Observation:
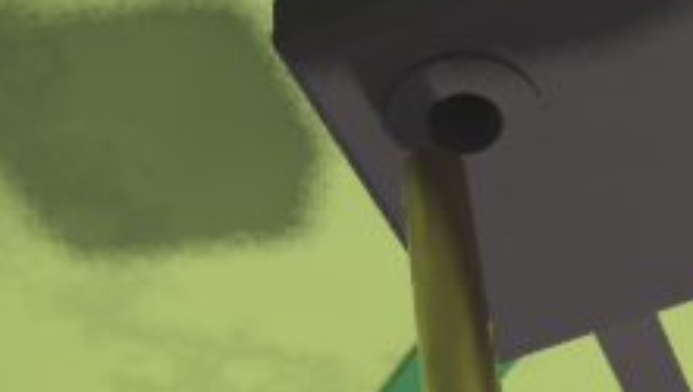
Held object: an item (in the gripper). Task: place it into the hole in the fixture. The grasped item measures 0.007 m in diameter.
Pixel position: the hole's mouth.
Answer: (464, 124)
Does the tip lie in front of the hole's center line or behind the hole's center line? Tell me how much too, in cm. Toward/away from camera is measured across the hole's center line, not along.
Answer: 0.16 cm behind
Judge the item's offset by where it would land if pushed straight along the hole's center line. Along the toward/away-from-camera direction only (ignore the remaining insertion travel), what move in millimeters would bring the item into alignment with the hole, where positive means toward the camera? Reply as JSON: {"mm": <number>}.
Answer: {"mm": 1.6}
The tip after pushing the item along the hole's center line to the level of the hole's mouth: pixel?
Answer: (430, 137)
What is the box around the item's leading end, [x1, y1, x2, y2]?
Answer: [400, 145, 466, 200]
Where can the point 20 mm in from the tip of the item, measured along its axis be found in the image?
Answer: (448, 287)
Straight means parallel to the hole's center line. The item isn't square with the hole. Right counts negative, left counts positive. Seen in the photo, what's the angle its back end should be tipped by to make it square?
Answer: 2°
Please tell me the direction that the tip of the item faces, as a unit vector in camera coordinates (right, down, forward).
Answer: [-0.18, -0.63, 0.75]
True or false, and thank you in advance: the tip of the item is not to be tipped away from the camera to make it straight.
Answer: True
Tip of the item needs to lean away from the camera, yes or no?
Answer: No
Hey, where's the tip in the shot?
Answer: (433, 173)
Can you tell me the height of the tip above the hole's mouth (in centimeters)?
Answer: 0.60
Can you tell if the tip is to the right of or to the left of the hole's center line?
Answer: Left
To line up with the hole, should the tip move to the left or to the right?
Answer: Right
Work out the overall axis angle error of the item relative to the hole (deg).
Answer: 7
